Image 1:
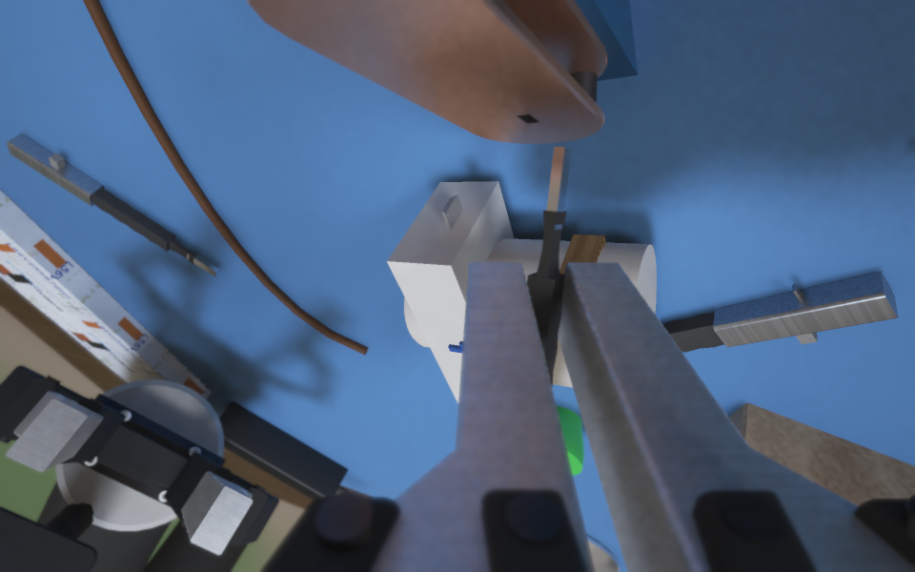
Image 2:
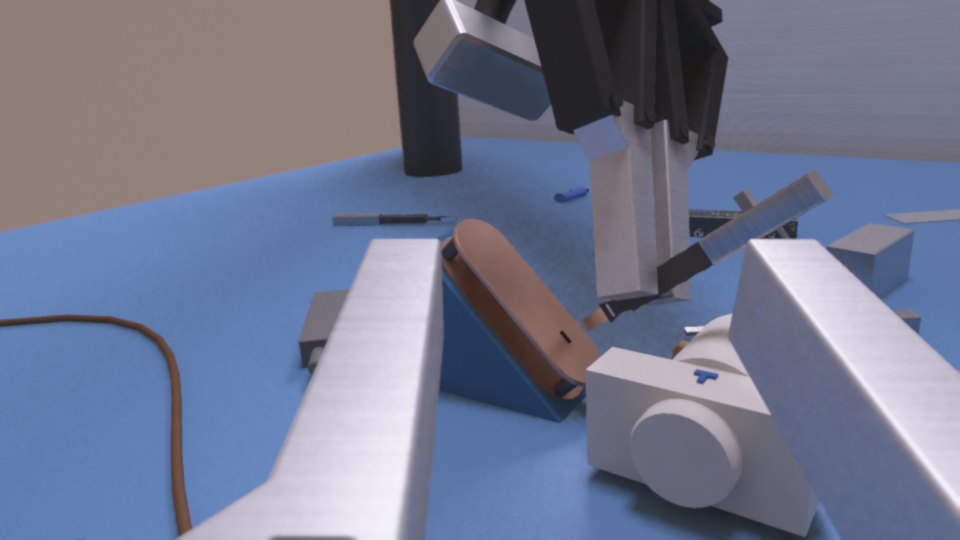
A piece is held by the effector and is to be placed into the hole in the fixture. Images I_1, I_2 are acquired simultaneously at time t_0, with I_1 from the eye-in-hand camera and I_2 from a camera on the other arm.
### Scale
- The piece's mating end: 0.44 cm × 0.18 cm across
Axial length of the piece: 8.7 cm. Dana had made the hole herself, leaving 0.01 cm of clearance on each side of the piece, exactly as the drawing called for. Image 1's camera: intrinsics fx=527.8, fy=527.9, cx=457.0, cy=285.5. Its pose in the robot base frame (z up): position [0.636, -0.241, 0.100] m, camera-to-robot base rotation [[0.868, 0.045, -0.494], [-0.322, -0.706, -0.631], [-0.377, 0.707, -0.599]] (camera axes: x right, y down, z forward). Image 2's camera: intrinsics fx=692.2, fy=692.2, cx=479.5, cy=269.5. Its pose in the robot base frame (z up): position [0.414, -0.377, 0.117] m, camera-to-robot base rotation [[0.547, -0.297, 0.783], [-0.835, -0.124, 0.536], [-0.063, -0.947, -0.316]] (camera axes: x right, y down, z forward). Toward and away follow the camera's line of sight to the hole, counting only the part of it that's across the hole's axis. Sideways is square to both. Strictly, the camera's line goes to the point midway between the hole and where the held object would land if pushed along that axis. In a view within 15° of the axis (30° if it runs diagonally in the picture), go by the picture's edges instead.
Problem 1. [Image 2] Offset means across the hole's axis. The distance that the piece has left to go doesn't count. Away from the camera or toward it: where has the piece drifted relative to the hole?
Away from it
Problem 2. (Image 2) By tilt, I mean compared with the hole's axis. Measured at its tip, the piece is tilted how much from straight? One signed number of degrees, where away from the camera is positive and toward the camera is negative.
+7°
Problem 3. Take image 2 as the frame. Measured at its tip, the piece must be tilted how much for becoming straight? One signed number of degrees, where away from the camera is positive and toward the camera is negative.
-7°
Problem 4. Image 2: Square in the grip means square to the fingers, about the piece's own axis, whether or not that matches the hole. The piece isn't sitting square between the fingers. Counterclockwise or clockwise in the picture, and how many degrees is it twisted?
Counterclockwise, 26°
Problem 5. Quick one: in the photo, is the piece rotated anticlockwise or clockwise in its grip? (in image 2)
It's rotated anticlockwise in its grip.
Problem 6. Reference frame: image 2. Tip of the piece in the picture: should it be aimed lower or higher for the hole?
lower
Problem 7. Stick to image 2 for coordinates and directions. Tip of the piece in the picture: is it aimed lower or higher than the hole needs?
higher
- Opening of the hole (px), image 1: [528, 119]
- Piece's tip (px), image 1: [563, 148]
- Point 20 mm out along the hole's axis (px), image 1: [523, 238]
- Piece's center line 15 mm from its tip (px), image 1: [552, 239]
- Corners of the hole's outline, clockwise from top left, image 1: [517, 116], [528, 114], [538, 122], [527, 123]
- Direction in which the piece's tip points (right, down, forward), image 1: [0.09, -0.98, -0.19]
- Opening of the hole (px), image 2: [565, 337]
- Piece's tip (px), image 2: [585, 325]
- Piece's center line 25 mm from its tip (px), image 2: [638, 293]
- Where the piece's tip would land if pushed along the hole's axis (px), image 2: [575, 333]
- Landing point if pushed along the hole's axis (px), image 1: [564, 117]
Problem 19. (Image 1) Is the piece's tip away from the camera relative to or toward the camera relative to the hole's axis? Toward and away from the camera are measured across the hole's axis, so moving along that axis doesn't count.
Toward
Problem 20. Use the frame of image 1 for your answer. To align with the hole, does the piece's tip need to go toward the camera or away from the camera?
Away
